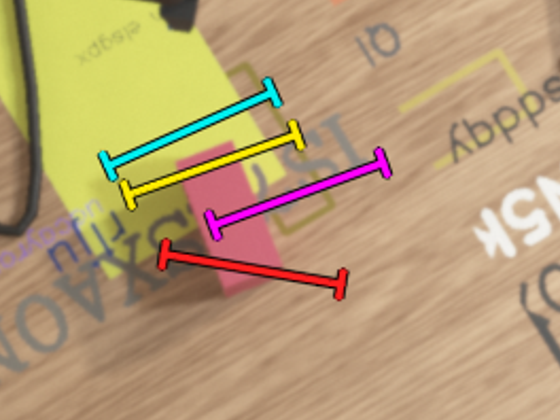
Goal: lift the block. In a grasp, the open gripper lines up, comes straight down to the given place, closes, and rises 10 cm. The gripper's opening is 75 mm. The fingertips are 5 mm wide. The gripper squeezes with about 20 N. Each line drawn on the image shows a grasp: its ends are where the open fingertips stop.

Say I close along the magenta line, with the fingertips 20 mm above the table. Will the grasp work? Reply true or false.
false
